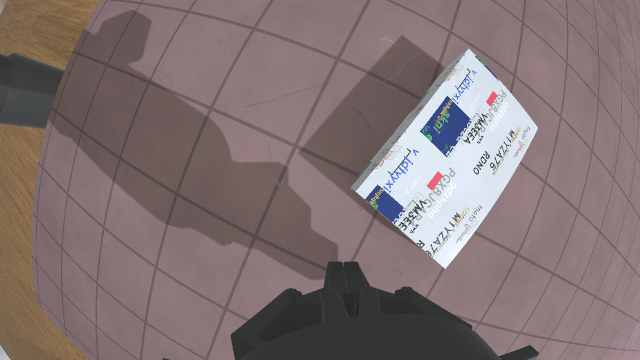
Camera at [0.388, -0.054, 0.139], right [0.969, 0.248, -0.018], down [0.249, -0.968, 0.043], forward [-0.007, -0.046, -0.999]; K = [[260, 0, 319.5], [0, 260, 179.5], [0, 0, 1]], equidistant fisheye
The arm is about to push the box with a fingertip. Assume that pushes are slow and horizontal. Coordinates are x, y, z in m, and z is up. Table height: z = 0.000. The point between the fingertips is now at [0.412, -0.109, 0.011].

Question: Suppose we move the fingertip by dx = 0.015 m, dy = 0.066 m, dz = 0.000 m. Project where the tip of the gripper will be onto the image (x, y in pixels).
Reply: [404, 165]

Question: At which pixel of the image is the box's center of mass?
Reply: [451, 155]

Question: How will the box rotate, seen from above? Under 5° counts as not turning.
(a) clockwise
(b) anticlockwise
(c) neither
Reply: a

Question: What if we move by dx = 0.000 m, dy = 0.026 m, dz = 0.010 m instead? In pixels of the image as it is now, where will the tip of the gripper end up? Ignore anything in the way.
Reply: [358, 240]
